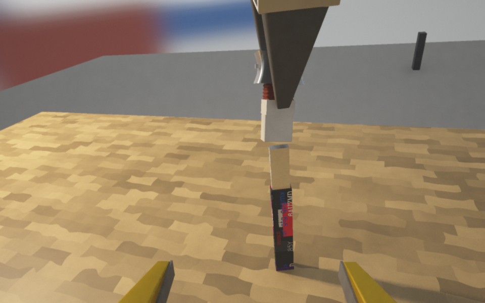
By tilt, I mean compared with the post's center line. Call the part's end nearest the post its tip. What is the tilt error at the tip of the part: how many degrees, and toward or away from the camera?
19° toward the camera

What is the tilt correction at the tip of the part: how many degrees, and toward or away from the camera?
19° away from the camera

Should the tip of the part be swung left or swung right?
It should be swung right.

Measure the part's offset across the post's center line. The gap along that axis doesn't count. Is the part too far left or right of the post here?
left
